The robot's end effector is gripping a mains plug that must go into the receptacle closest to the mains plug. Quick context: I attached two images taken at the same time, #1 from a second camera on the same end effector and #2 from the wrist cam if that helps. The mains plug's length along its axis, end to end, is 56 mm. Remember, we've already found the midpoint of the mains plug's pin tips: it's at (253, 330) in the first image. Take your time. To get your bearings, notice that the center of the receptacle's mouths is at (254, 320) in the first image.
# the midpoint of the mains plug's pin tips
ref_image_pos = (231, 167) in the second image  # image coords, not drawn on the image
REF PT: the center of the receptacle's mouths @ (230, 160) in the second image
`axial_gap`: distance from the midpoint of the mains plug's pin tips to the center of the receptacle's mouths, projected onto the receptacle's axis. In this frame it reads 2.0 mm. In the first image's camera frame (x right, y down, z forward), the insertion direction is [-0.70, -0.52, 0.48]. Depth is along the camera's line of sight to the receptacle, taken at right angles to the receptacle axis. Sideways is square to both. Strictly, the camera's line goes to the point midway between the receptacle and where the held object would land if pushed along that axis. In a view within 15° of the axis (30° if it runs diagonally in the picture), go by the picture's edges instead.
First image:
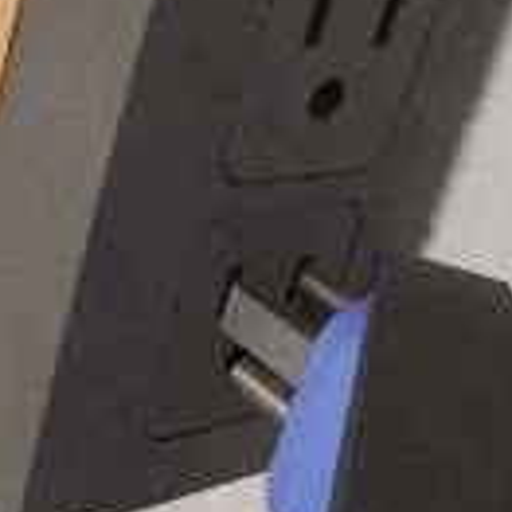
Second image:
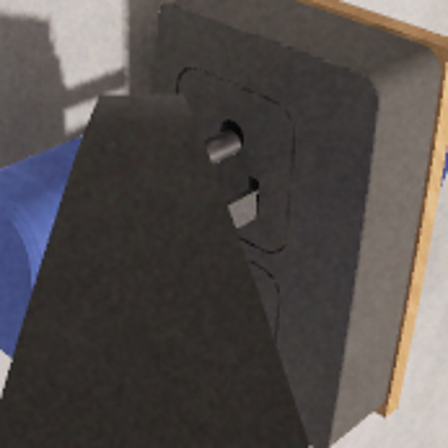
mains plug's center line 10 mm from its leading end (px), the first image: (306, 371)
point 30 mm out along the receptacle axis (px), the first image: (421, 447)
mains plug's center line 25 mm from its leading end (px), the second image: (137, 213)
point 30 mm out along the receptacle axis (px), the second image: (117, 215)
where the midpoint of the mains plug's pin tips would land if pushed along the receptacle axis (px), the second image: (238, 164)
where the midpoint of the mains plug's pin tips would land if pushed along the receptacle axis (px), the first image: (242, 322)
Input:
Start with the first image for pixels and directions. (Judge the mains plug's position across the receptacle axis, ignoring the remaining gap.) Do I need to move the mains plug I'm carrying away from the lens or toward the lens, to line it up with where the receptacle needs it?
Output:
I need to move it away from the lens.
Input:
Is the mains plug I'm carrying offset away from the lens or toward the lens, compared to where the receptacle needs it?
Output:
It's offset toward the lens.
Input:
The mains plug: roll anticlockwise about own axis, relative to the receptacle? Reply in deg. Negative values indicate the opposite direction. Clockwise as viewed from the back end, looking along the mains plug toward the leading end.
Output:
1
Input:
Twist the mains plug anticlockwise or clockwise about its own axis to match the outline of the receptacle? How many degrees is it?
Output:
clockwise, 1 degree
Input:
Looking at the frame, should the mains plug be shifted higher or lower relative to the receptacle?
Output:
Higher
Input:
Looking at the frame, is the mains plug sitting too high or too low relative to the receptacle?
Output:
Too low
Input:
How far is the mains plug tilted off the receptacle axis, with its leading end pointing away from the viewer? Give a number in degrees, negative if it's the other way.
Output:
0
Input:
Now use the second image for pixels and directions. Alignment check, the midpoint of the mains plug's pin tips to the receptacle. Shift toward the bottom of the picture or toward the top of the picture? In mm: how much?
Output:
up, 1 mm
